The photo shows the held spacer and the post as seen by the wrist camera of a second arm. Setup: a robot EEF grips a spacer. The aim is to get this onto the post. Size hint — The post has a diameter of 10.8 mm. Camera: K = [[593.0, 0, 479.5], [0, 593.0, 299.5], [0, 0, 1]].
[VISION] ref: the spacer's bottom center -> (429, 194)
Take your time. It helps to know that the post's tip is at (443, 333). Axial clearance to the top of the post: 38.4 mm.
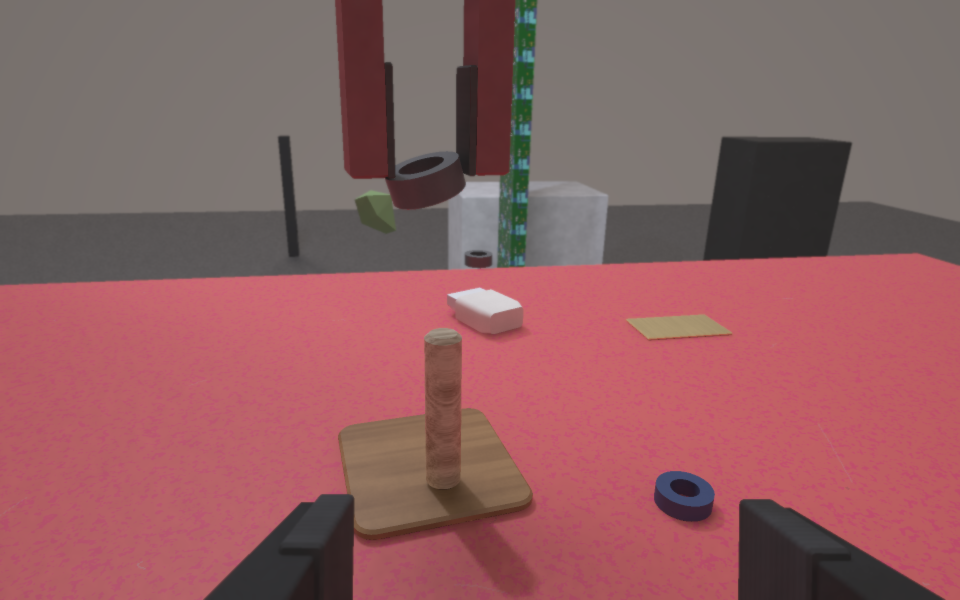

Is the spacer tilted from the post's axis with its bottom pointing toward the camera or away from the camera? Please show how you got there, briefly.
If it were straight, the spacer would be seen about 81° from end-on
It's seen about 72° from end-on
Its rear end leans 81 - 72 = 9° toward the camera, so its bottom points away from the camera
=> away

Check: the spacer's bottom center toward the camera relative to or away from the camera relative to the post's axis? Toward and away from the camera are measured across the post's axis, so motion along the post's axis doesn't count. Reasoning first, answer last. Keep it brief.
Bottom at (429, 194), post at (443, 333)
Gap along the axis ≈ 38.4 mm
Pushed straight on, it lands at (430, 327)
Its miss has a component of 6.4 px away from the camera
Scale that way ≈ 1.34 px/mm
Offset = 6.4 / 1.34 = 4.8 mm
=> away
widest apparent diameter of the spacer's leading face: 75 px
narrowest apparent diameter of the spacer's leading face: 23 px
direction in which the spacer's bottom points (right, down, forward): [0.24, 0.84, 0.48]
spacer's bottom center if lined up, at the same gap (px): (443, 197)
